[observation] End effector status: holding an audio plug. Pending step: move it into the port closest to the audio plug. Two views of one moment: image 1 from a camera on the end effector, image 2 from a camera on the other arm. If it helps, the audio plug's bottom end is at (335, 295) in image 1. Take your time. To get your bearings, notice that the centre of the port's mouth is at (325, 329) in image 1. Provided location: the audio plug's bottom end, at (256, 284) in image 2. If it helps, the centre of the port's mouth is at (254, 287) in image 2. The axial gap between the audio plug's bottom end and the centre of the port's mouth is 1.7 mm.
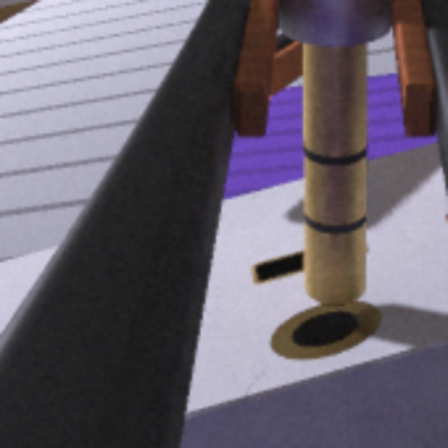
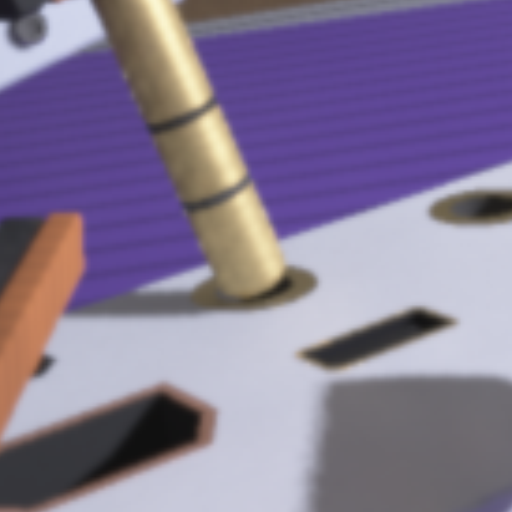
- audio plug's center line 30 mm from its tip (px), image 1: (335, 26)
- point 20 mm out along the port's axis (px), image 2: (227, 74)
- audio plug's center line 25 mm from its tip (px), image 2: (143, 27)

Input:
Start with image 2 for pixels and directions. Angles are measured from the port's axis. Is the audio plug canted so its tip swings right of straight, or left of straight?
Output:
Right

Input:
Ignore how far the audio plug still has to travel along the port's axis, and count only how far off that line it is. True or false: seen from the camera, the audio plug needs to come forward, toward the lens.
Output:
False
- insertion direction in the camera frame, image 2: [0.10, 0.95, 0.29]
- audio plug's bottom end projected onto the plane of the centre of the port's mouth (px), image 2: (259, 302)
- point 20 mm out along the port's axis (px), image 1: (276, 146)
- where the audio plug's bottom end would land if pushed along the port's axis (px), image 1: (339, 309)
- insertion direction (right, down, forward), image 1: [0.24, 0.96, 0.15]
